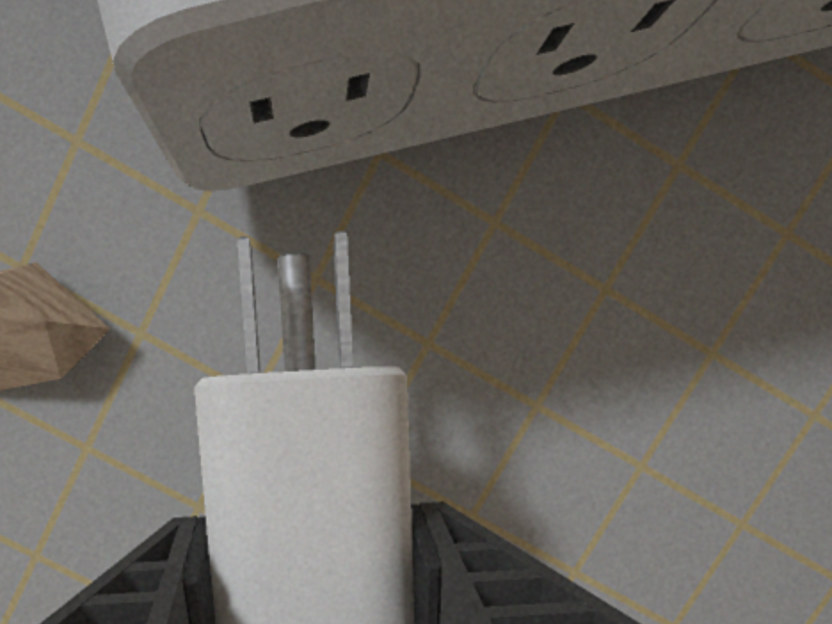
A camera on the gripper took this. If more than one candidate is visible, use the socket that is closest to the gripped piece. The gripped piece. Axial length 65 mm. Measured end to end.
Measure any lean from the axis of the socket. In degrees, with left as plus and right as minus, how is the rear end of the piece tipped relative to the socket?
+9°
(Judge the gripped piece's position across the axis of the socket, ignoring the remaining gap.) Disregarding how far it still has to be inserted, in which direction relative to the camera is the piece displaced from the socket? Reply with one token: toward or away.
toward
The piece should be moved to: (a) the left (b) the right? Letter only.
b
